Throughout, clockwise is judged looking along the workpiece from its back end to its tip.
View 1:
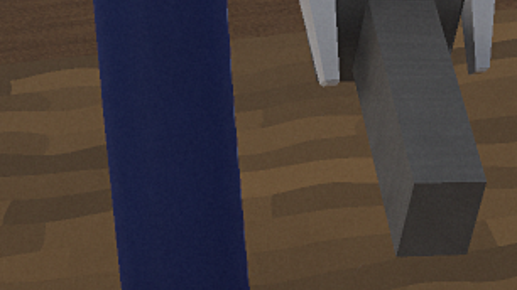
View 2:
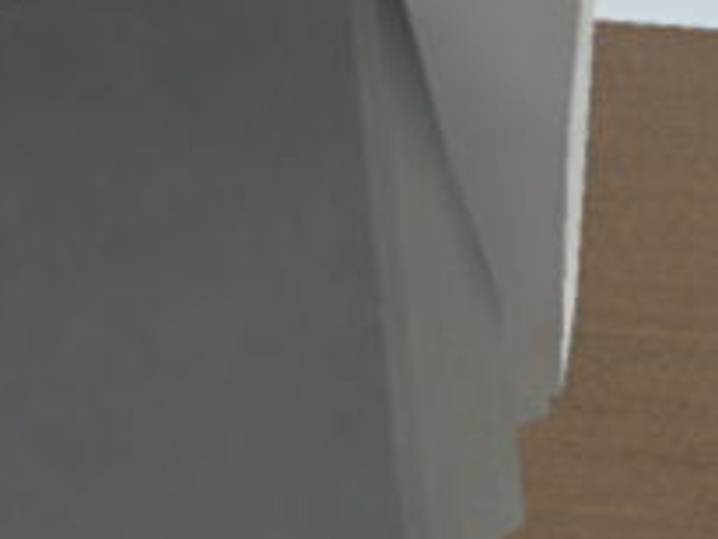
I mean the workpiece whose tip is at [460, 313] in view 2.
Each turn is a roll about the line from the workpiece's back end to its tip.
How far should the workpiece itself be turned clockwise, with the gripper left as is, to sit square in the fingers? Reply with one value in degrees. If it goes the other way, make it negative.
6
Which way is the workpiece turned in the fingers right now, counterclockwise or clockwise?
Counterclockwise
